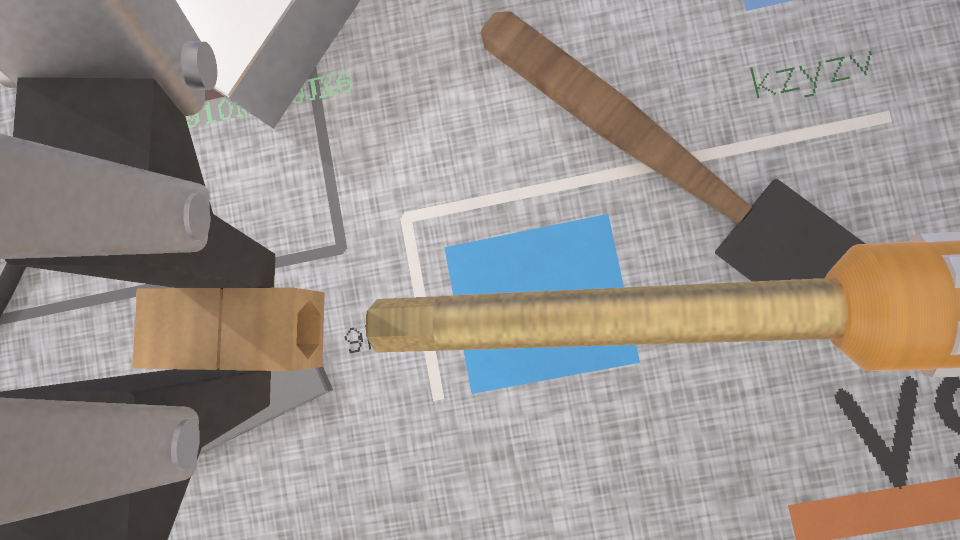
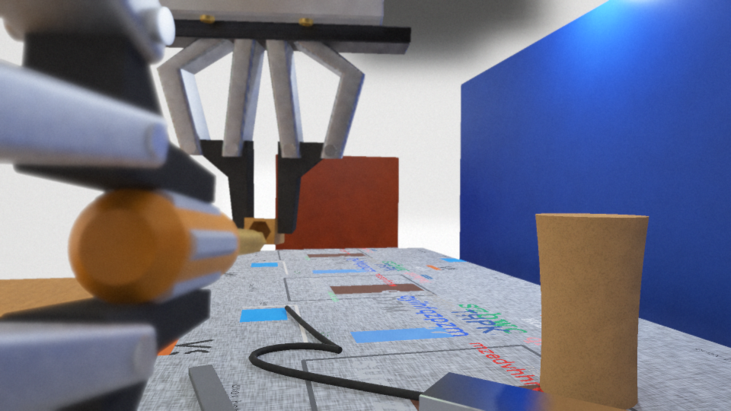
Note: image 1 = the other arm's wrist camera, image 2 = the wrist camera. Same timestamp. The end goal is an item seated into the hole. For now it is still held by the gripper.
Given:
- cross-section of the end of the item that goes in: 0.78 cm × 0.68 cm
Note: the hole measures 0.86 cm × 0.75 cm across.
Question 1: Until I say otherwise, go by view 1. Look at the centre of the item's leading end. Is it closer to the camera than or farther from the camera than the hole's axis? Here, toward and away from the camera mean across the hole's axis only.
Farther

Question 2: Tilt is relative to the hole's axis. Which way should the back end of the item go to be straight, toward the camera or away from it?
Away from the camera, by 1.6°.

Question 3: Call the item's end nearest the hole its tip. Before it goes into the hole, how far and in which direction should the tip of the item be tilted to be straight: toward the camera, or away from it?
1.6° toward the camera

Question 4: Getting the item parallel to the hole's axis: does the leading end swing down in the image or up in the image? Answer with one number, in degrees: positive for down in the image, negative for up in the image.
-2.3

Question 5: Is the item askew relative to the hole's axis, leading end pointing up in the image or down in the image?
Down

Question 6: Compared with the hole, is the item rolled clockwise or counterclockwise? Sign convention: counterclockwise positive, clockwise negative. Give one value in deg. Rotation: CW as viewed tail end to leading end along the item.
-5.4

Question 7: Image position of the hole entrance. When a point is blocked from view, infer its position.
(308,329)

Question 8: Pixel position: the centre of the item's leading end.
(373,325)

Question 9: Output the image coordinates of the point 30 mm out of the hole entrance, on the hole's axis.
(518,330)

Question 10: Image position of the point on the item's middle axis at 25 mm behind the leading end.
(544,319)

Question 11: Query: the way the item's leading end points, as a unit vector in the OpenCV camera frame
[-0.98, 0.05, 0.17]

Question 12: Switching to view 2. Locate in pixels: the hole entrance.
(259,231)

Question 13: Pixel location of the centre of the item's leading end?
(255,241)

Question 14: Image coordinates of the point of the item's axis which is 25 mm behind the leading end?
(240,242)

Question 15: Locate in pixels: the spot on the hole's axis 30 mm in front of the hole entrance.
(238,232)

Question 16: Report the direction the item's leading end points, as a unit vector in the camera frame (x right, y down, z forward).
[-0.07, 0.07, 1.00]

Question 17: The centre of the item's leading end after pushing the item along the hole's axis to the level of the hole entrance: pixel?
(260,240)

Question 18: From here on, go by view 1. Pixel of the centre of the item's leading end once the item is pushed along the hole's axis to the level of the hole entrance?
(319,325)

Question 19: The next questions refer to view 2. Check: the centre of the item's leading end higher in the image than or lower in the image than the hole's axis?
Lower

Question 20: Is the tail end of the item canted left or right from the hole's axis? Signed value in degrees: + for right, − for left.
2.3

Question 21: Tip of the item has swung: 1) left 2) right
1
